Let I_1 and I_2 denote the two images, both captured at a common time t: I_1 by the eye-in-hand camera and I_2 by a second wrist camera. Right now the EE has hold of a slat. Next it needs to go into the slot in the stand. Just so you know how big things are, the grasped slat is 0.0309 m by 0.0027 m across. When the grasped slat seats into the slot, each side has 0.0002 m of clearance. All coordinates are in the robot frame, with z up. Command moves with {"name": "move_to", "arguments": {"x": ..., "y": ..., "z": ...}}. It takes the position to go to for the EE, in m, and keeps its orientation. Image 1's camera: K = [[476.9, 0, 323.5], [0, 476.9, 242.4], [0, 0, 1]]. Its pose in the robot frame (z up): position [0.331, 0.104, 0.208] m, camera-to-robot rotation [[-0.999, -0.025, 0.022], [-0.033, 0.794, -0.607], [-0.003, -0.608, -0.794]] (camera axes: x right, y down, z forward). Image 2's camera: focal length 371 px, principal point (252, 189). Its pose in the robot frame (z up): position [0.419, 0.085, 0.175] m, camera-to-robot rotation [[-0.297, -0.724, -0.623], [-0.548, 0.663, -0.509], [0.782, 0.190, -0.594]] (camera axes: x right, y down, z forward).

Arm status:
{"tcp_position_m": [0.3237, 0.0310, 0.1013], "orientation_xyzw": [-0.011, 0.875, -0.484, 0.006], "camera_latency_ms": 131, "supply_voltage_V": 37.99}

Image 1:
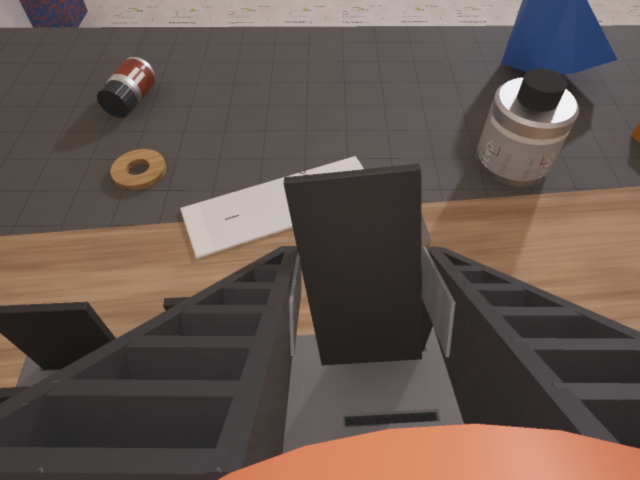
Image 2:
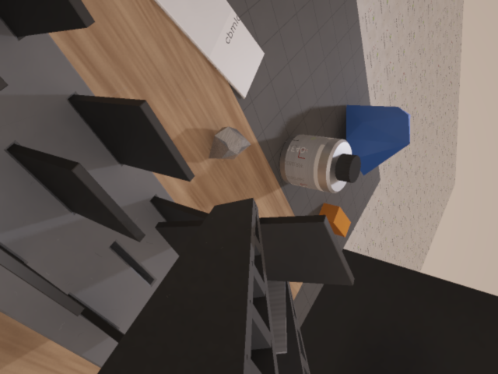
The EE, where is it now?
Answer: [0.3237, 0.0310, 0.1013]

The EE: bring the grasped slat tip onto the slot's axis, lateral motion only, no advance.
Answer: {"name": "move_to", "arguments": {"x": 0.3155, "y": 0.0414, "z": 0.1013}}
